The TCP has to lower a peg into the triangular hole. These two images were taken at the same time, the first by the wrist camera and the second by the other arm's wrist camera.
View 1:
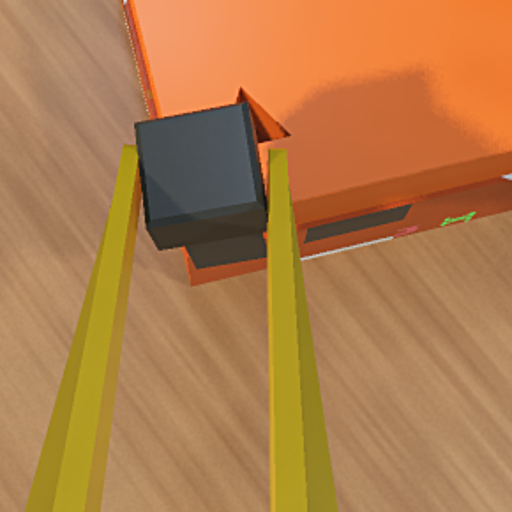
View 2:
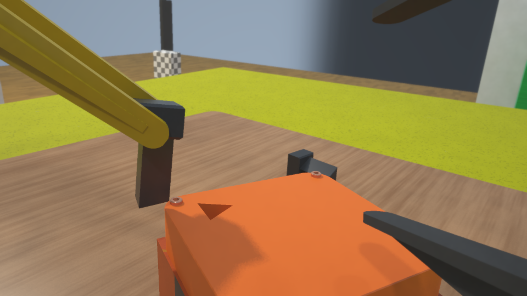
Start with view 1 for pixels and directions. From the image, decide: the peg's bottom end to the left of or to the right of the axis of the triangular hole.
Left
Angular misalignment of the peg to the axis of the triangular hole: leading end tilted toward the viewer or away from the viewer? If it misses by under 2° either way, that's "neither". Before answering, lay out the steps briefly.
Leading end at (230, 243)
30 mm back along its center line: (204, 181)
If it were straight, that would be at (232, 199)
The difference has a component of 17.6 px away from the viewer
At about 6.01 px/mm, that's 17.6 / 6.01 = 2.9 mm
Its top leans asin(2.9 / 30) = 6° that way, so its leading end points toward the viewer
Answer: Toward
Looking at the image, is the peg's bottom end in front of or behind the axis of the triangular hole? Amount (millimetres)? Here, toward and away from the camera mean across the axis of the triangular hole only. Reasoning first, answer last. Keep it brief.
View 1: leading end at (230, 243), triangular hole at (250, 124)
View 2: leading end at (147, 202), triangular hole at (213, 209)
Let g be the gap along the axis, d the offset away from view 1's camera, and s the offset to the right in view 1
s ≈ -2.6 mm
In view 1 it looks -22.0 mm out along the axis: 0.33 g + 0.94 d + 0.02 s = -22.0
In view 2 it looks 2.9 mm out along the axis: 0.87 g + 0.04 d - 0.48 s = 2.9
Solving: g = 3.0 mm, d = -24.4 mm
Answer: 24.4 mm in front
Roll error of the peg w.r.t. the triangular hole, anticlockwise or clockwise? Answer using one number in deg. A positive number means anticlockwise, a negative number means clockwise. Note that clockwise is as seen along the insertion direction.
-6
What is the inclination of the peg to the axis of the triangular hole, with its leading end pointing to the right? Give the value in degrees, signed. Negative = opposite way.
9
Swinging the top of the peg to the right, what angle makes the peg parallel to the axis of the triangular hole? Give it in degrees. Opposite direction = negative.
9
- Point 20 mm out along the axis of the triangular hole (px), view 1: (253, 87)
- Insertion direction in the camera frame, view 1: [0.07, 0.29, 0.95]
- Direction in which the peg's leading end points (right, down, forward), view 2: [-0.11, 0.98, 0.16]
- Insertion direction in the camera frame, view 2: [-0.05, 0.94, 0.32]
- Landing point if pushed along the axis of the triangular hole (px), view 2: (148, 209)
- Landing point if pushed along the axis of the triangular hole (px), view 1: (230, 247)
